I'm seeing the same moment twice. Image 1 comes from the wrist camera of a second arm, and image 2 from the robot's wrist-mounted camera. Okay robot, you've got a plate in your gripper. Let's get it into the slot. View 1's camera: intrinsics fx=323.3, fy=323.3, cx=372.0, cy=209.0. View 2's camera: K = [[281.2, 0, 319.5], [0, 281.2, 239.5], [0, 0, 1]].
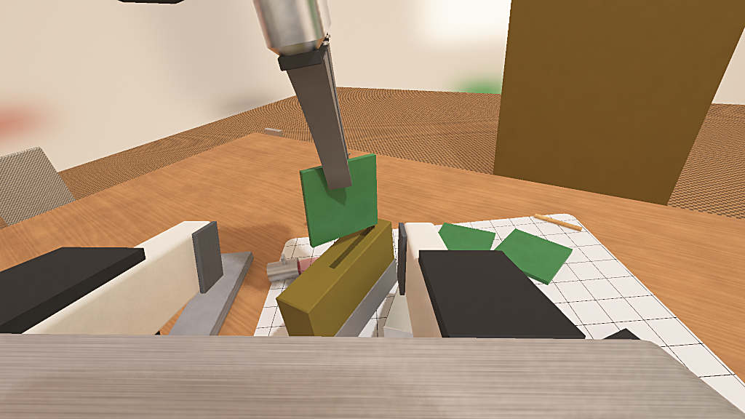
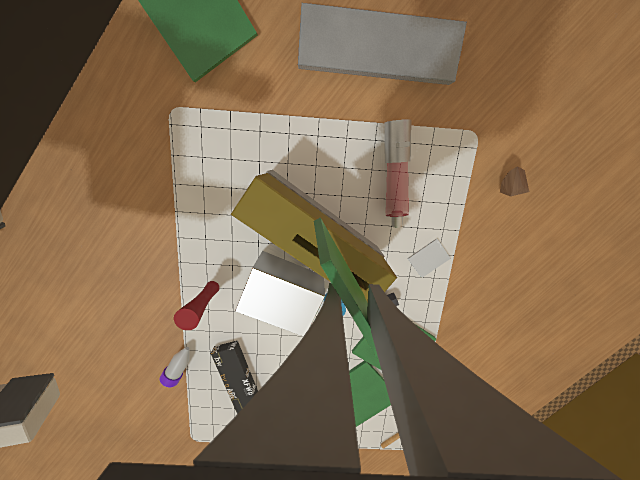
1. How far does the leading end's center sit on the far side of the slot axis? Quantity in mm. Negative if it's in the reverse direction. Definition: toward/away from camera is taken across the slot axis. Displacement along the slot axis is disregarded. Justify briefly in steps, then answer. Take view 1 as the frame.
View 1: leading end at (345, 234), slot at (353, 244)
View 2: leading end at (340, 259), slot at (332, 263)
Let g be the gap along the axis, d the offset away from view 1's camera, and s the offset to the right in view 1
s ≈ -5.3 mm
In view 1 it looks 9.2 mm out along the axis: 0.8 g + 0.6 d + 0.01 s = 9.2
In view 2 it looks 4.9 mm across the axis (right is positive): 1.0 d - 0.1 s = 4.9
Solving: g = 8.3 mm, d = 4.4 mm
Answer: 4.4
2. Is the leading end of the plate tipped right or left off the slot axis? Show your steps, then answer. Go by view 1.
Leading end at (345, 234)
30 mm back along its center line: (342, 200)
If it were straight, that would be at (339, 202)
The difference has a component of 3.1 px right
At about 1.32 px/mm, that's 3.1 / 1.32 = 2.3 mm
Its rear end leans asin(2.3 / 30) = 4° that way, so its leading end points left
Answer: Left
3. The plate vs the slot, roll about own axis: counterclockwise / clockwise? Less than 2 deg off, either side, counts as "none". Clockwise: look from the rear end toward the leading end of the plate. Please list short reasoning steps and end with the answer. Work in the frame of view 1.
Across its leading end, its midline runs from (311, 246) to (376, 222)
Matched to the slot, that would run from (321, 253) to (365, 217)
So it's rolled about 25° clockwise
Answer: Clockwise
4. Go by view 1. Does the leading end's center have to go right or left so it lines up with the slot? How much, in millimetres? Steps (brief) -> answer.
Leading end at (345, 234), slot at (353, 244)
Gap along the axis ≈ 8.2 mm
Pushed straight in, it lands at (346, 242)
Its miss has a component of 6.6 px left
Scale that way ≈ 1.23 px/mm
Offset = 6.6 / 1.23 = 5.4 mm
Answer: Right, 5.4 mm
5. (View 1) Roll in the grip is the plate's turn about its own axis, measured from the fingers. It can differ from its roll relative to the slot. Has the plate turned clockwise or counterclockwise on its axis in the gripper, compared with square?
Counterclockwise
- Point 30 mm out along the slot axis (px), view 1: (348, 213)
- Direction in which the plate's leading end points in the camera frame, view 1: [0.03, 0.88, 0.47]
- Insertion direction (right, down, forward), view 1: [0.10, 0.85, 0.52]
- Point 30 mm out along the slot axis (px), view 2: (335, 282)
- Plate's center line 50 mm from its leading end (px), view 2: (354, 304)
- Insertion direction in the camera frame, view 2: [-0.01, -0.27, 0.96]
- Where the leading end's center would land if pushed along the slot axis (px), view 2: (339, 255)
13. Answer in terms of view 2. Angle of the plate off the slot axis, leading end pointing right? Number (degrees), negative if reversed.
-2
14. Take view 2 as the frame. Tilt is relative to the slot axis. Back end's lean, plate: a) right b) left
a
